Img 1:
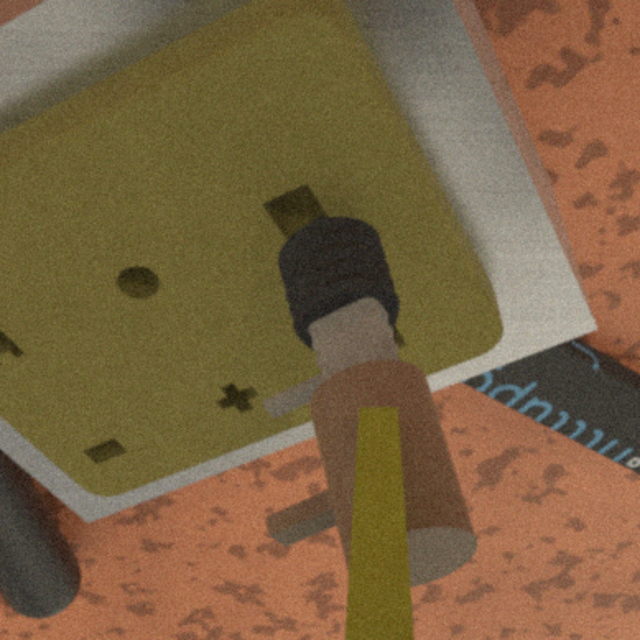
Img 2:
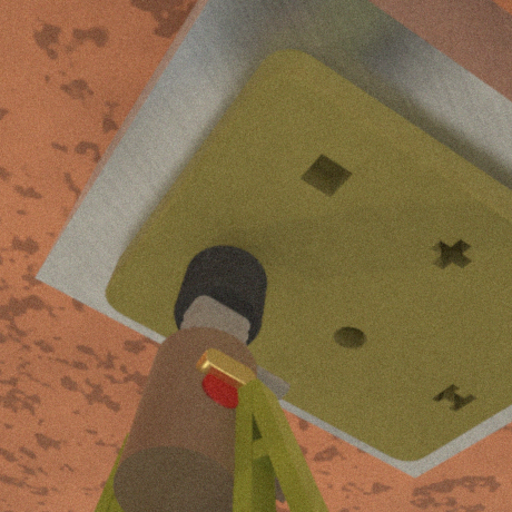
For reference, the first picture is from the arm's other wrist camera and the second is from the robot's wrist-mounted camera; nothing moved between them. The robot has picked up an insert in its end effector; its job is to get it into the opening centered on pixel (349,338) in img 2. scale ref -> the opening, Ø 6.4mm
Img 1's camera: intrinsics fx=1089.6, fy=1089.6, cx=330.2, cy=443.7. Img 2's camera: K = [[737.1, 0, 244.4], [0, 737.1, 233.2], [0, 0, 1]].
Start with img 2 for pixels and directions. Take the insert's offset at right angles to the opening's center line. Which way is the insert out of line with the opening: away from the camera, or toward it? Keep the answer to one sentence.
It is out of line toward the camera.

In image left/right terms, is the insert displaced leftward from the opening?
Yes

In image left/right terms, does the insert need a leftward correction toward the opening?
No

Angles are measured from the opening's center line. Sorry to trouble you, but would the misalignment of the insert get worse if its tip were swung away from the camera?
Yes

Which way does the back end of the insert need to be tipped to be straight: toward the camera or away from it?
The back end needs to be tipped away from the camera.

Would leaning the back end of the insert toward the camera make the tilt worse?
Yes

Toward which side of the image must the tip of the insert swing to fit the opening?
Right

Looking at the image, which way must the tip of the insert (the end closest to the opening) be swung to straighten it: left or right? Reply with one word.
right
